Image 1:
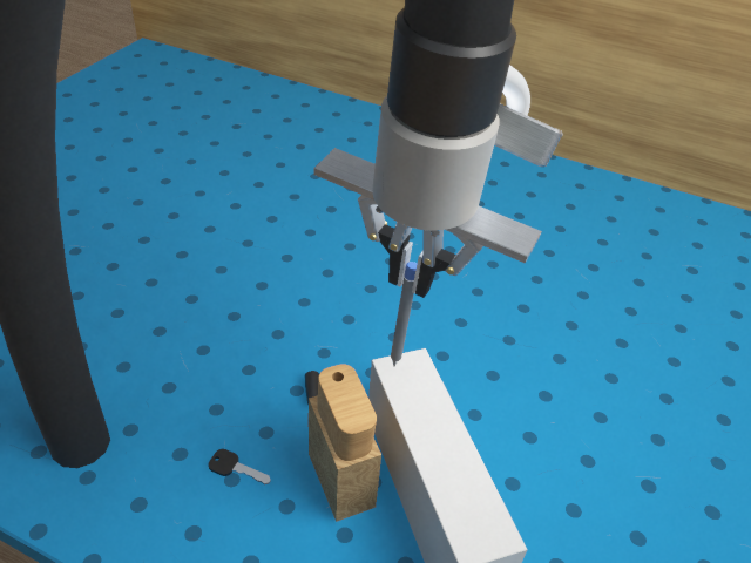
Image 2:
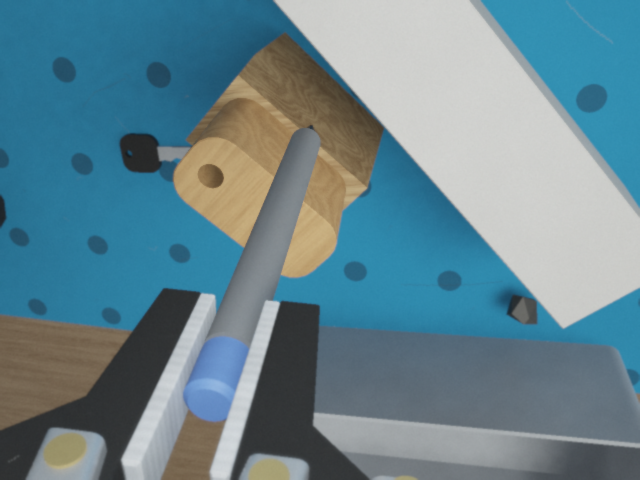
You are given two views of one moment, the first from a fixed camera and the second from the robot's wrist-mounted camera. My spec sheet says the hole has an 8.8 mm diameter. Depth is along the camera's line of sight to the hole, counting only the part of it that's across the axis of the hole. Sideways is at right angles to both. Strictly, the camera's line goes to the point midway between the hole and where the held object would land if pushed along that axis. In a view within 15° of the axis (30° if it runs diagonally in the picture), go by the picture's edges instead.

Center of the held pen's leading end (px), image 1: [394, 366]
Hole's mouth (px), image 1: [337, 376]
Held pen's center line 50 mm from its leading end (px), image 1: [402, 323]
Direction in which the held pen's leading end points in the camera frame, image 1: [-0.09, 0.68, 0.73]
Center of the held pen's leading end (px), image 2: [311, 126]
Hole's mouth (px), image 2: [210, 176]
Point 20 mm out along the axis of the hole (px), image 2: [192, 204]
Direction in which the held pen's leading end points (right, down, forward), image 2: [0.12, -0.52, 0.85]
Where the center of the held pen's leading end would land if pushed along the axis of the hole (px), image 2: [315, 114]
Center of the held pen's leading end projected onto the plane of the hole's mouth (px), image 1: [392, 373]
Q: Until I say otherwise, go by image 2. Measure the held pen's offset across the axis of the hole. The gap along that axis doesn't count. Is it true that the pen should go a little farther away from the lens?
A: Yes
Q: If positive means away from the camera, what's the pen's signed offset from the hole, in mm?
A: -36.3 mm
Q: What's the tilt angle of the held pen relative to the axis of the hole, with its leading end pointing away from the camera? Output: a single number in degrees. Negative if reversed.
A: 0
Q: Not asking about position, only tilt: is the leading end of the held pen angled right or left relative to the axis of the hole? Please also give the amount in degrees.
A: 0°
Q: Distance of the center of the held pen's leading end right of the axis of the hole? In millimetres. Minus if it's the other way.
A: 20.2
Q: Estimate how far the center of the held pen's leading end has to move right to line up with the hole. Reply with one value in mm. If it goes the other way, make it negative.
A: -20.2
